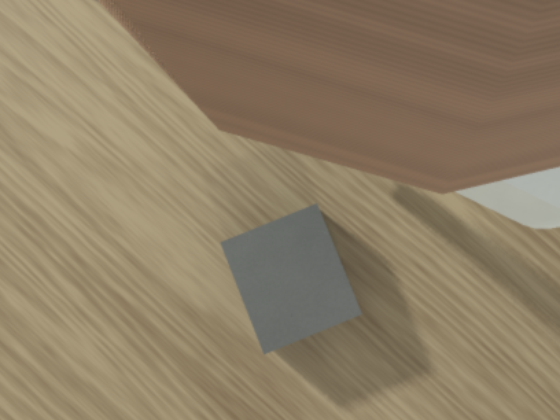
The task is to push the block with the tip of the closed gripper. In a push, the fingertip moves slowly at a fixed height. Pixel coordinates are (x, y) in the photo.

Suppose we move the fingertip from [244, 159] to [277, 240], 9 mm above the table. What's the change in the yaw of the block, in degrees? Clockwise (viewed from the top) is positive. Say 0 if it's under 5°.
0
